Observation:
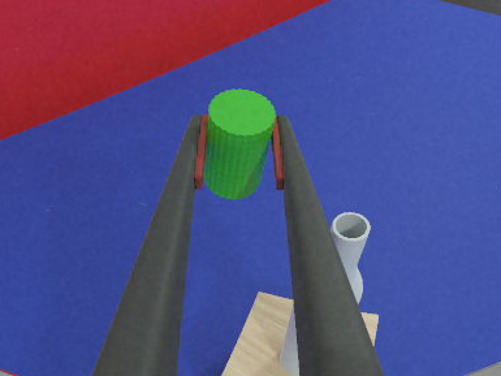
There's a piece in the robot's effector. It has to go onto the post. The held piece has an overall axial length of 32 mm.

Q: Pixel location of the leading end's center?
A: [232, 176]
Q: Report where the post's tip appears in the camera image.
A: [351, 226]
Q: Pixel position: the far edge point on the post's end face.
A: [350, 211]
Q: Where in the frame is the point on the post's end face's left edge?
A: [332, 225]
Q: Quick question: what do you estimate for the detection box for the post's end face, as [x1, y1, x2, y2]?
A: [332, 211, 370, 241]
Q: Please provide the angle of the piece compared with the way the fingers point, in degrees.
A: 81°
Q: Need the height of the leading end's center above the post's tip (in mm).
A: 1.9 mm
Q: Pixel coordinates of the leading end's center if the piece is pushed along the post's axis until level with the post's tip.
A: [232, 180]
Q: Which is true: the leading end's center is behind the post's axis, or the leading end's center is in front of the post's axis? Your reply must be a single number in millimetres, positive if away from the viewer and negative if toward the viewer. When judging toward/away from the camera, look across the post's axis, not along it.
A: 15.4
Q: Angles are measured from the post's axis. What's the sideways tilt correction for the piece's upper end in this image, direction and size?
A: Left, 7°
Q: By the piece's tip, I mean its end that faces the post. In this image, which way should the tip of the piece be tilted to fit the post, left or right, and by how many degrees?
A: Right, 7 degrees
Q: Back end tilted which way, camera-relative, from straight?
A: Toward the camera.
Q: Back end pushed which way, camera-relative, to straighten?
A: Away from the camera.
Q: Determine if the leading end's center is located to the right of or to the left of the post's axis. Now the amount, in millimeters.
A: Left, 39.7 mm
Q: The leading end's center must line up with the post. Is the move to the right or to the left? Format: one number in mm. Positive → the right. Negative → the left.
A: 39.7
